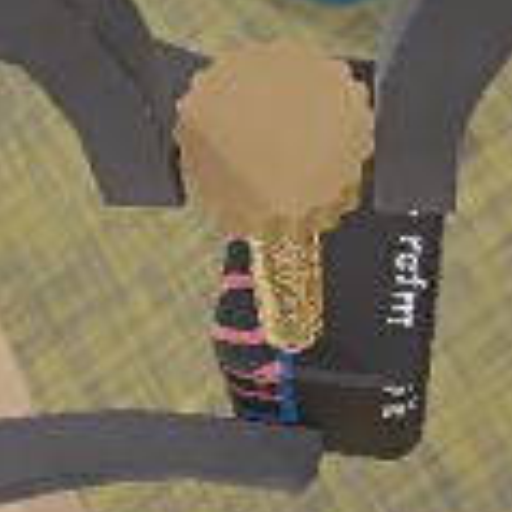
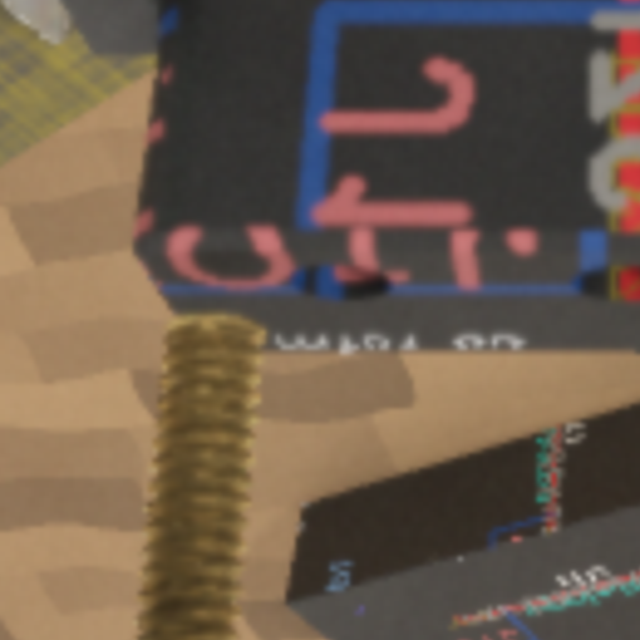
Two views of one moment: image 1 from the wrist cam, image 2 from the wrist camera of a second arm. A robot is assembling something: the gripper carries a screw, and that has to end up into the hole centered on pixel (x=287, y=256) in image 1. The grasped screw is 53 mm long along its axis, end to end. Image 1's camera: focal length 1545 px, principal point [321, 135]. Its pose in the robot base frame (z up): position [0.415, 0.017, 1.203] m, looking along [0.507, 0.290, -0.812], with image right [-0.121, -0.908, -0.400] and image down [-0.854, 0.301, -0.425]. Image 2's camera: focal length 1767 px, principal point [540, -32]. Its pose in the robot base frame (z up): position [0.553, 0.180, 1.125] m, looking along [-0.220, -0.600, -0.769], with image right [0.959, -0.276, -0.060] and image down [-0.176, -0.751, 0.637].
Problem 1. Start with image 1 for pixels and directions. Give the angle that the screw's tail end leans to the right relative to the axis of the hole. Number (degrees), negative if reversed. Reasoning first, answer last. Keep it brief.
Tip at [291, 322]
50 mm back along its center line: [275, 141]
If it were straight, that would be at [261, 140]
The difference has a component of 13.7 px to the right
At about 10.47 px/mm, that's 13.7 / 10.47 = 1.3 mm
Its tail end leans asin(1.3 / 50) = 1° that way, so its tip points to the left
=> +1
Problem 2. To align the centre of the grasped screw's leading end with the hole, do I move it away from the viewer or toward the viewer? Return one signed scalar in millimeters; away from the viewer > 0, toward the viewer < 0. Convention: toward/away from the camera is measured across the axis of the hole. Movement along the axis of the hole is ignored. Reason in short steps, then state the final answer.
Image 1: tip at [291, 322], hole at [287, 256]
Image 2: tip at [215, 325], hole at [341, 282]
Let g be the gap along the axis, d the offset away from image 1's camera, and s the offset to the right in image 1
s ≈ -0.9 mm
In image 1 it looks -8.2 mm out along the axis: 0.39 g + 0.92 d + 0.01 s = -8.2
In image 2 it looks 3.8 mm out along the axis: 0.95 g - 0.14 d + 0.29 s = 3.8
Solving: g = 2.8 mm, d = -10.1 mm
=> +10.1
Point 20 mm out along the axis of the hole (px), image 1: [278, 190]
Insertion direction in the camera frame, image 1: [0.04, 0.45, 0.89]
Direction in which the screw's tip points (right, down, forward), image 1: [0.01, 0.45, 0.89]
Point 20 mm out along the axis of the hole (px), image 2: [322, 547]
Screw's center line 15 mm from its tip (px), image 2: [196, 523]
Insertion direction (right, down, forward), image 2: [0.01, -0.87, 0.49]
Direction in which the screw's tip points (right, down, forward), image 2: [0.01, -0.89, 0.46]
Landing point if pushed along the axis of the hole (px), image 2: [219, 290]
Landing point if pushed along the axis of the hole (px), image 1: [292, 330]
